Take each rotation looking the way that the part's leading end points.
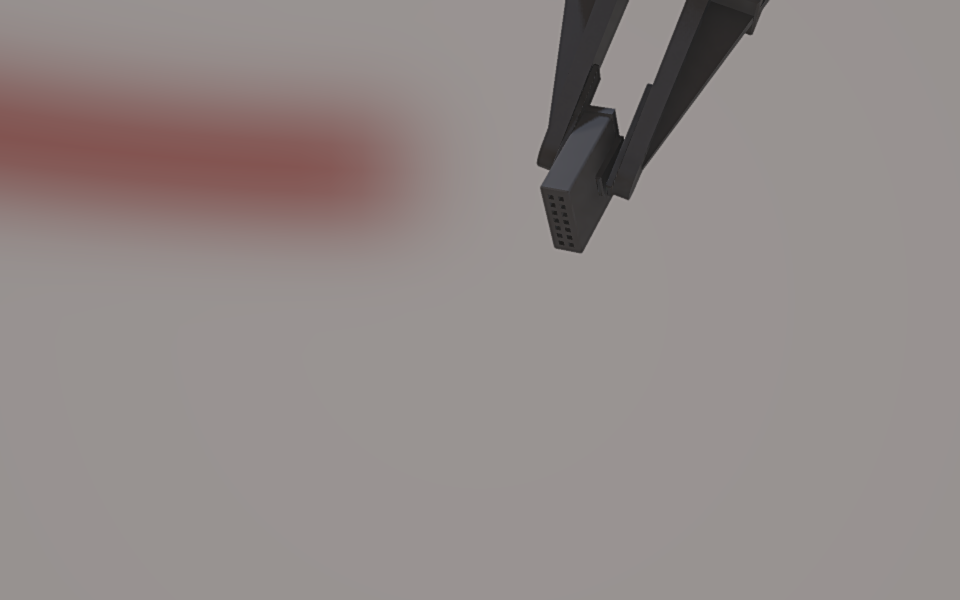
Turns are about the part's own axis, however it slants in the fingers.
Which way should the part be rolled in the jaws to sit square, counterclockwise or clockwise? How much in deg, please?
counterclockwise, 18°
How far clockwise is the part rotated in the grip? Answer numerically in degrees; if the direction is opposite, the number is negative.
18
